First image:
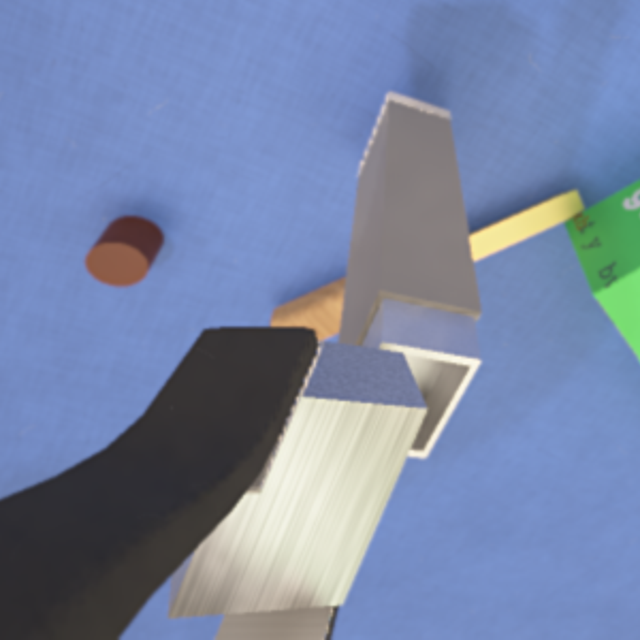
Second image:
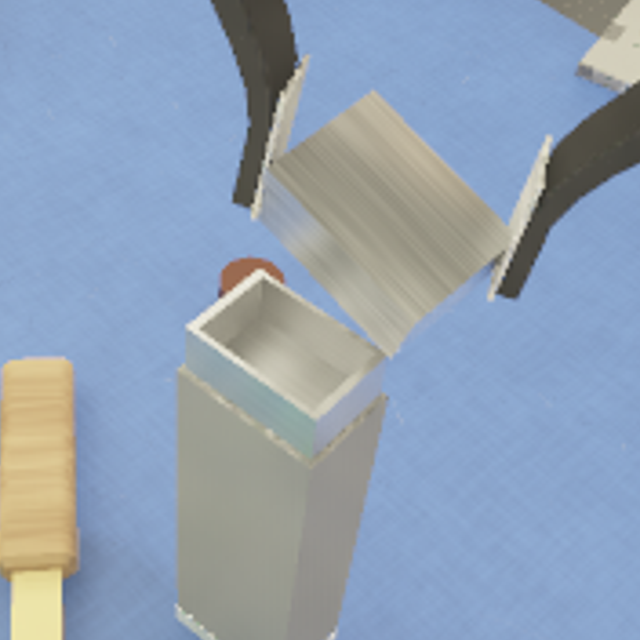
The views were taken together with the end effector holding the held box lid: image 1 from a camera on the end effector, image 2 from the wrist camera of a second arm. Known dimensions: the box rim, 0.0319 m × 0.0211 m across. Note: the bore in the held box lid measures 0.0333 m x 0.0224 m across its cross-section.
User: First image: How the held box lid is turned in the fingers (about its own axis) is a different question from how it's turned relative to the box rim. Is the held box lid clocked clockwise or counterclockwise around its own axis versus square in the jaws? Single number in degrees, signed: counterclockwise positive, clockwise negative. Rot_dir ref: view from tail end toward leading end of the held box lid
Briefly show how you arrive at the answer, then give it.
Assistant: Across its leading end, its midline runs from (216, 429) to (365, 438)
Square in the fingers, that would run from (213, 462) to (370, 408)
So it's rolled about 28° clockwise
Answer: -28

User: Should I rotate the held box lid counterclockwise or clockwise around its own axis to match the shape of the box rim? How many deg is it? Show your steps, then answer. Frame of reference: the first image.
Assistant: Across its leading end, its midline runs from (216, 429) to (365, 438)
Matched to the box rim, that would run from (214, 434) to (367, 433)
So it's rolled about 4° clockwise
Answer: 4° counterclockwise

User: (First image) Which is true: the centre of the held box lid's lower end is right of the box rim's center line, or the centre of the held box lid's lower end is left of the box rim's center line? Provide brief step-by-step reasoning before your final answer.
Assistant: Leading end at (295, 434), box rim at (405, 404)
Gap along the axis ≈ 10.9 mm
Pushed straight on, it lands at (304, 383)
Its miss has a component of 102.7 px left
Scale that way ≈ 5.06 px/mm
Offset = 102.7 / 5.06 = 20.3 mm
Answer: Left

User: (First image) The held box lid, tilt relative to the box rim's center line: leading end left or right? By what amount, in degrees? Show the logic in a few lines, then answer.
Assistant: Leading end at (295, 434)
10 mm back along its center line: (300, 477)
If it were straight, that would be at (285, 489)
The difference has a component of 14.2 px right
At about 6.38 px/mm, that's 14.2 / 6.38 = 2.2 mm
Its tail end leans asin(2.2 / 10) = 13° that way, so its leading end points left
Answer: 13° left

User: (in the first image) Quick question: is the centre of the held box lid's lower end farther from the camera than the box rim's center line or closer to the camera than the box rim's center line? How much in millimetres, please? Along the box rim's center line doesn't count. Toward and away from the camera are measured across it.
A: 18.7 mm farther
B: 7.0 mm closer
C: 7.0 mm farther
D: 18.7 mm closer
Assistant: B

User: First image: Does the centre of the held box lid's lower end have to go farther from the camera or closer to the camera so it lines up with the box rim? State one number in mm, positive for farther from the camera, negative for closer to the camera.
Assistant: 7.0

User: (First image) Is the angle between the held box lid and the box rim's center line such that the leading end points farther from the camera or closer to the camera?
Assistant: Farther

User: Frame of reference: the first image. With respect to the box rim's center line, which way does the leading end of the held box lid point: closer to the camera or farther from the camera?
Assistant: Farther
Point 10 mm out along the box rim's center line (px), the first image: (405, 449)
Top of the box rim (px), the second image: (286, 340)
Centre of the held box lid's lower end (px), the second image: (371, 245)
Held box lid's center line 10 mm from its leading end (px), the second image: (384, 219)
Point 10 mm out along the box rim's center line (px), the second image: (290, 304)
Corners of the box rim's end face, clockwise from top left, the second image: (185, 326), (259, 268), (388, 354), (316, 420)
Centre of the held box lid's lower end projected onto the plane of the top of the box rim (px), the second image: (363, 285)

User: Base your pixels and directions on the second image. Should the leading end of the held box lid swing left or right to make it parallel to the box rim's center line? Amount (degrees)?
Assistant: 9° right
